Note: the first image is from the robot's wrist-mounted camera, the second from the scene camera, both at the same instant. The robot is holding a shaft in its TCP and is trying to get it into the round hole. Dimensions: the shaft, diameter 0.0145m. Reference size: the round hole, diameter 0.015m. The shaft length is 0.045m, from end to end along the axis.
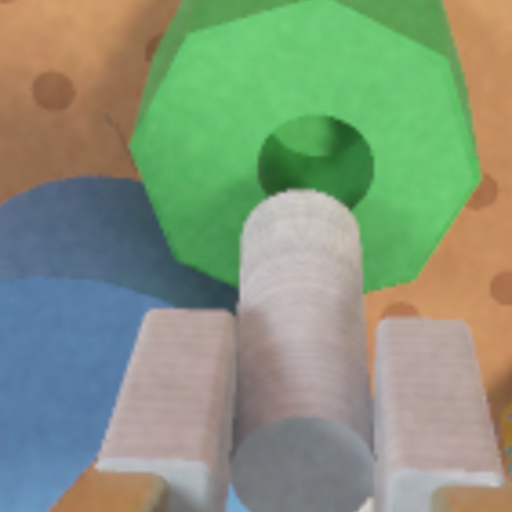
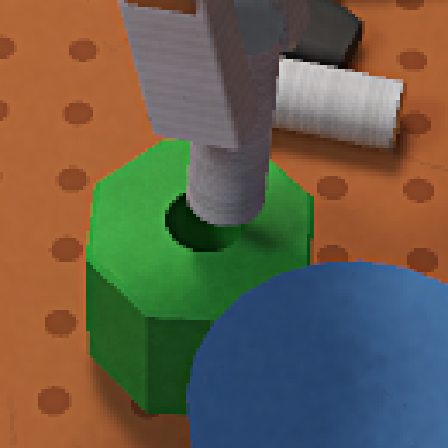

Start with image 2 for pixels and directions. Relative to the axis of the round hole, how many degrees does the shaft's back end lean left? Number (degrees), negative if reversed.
-2

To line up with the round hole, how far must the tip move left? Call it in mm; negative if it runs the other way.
3.7

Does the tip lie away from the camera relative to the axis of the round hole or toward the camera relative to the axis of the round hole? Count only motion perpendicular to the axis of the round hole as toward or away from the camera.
Toward

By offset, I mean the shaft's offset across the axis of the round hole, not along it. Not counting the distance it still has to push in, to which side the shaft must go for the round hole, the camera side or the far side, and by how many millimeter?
To the far side, 3.0 mm.

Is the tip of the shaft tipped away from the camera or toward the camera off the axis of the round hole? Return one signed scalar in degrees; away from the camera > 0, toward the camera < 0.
-1

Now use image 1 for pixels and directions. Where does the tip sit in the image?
(300,241)

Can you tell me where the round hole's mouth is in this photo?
(315,168)

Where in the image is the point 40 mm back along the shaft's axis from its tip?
(303,443)

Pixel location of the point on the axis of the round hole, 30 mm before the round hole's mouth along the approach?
(311,288)

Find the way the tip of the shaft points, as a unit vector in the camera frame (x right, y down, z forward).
[0.00, -0.52, 0.86]

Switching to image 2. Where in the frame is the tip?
(225,195)

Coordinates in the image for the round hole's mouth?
(205,219)

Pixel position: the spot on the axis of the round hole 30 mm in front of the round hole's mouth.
(208,114)

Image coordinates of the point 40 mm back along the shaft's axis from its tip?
(239,44)

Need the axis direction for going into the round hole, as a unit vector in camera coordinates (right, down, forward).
[-0.02, 0.76, 0.65]

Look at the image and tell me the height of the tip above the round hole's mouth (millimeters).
11.2 mm

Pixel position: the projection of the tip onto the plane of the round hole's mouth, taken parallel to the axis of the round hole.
(224,233)

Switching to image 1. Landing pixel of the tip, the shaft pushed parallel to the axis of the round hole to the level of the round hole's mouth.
(303,199)

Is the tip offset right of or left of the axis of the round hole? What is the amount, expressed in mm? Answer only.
Left, 1.4 mm

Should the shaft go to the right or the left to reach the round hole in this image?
The right
